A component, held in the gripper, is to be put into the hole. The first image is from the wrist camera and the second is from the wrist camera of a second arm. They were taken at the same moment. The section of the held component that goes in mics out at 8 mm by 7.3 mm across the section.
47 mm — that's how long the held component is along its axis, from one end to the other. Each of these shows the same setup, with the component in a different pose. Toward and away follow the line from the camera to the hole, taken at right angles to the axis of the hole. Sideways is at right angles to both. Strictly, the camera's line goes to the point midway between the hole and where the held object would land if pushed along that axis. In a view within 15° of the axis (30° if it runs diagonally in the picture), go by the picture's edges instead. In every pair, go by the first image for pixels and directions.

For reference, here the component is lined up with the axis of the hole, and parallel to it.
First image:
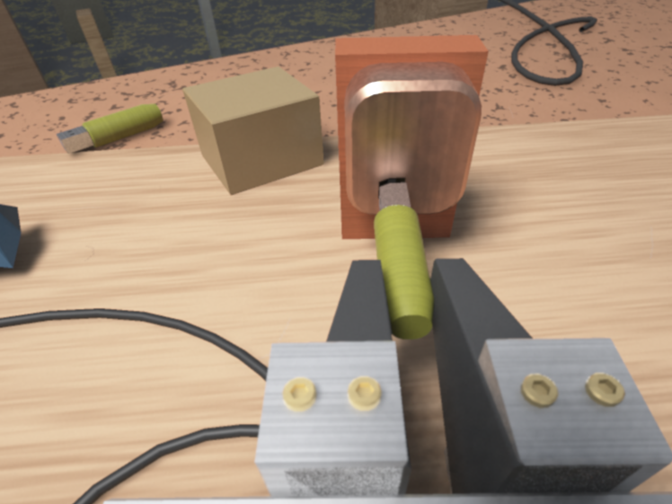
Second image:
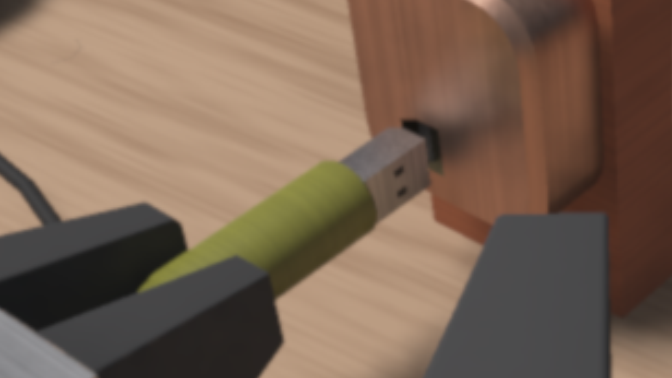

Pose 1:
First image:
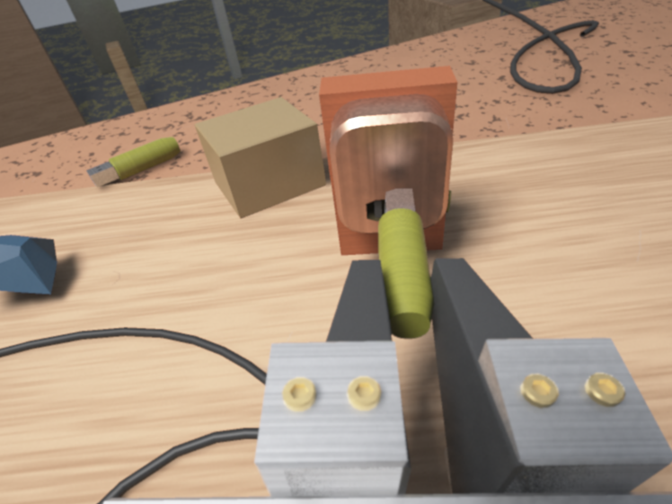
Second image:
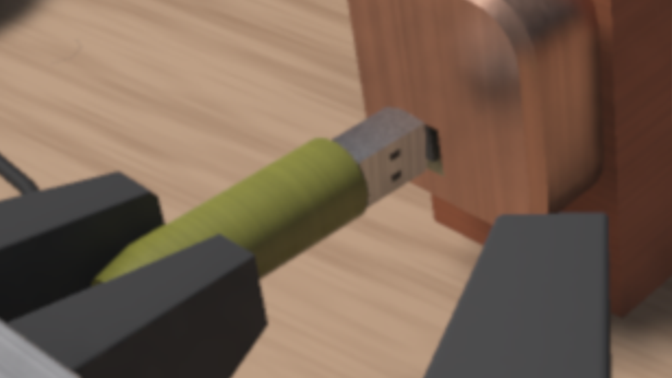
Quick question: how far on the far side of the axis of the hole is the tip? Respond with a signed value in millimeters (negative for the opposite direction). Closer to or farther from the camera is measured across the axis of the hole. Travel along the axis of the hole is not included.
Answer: -8.1

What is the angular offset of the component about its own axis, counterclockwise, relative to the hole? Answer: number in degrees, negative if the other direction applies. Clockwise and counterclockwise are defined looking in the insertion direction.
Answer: -4

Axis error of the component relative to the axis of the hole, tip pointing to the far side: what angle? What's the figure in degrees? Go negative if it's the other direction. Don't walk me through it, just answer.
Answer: 2
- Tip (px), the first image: (398, 200)
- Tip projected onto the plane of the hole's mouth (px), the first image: (396, 186)

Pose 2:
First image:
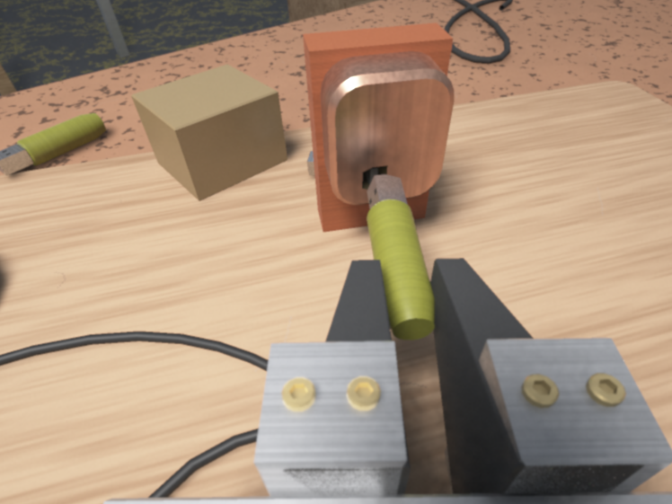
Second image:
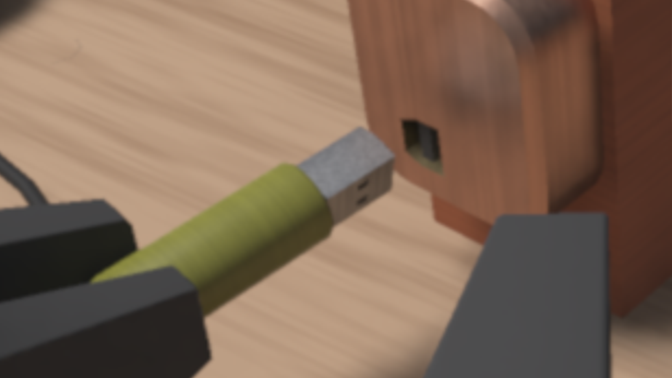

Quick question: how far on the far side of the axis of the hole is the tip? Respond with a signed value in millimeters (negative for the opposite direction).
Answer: -3.0

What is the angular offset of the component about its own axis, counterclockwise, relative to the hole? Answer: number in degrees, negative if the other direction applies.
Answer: -20

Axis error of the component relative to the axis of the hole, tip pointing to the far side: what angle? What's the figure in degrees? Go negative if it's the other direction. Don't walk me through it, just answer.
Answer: -1
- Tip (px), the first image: (382, 185)
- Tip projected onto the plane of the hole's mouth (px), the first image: (375, 169)
